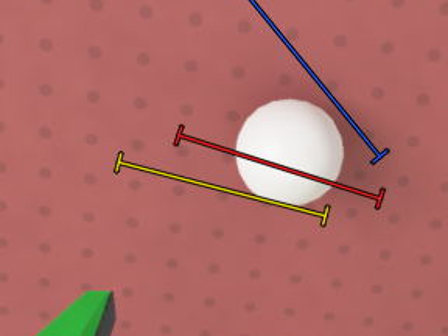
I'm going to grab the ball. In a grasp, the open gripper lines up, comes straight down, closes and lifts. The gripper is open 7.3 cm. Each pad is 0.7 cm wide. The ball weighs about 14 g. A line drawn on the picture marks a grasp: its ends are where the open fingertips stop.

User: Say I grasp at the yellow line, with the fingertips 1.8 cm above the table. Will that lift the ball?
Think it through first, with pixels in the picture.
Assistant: Open fingertips: (118, 162) and (325, 215)
Way in: clear.
The fingers overlap it by 0.7 cm from their tips.
They only catch its edge, so the first finger pushes it aside.
Answer: No
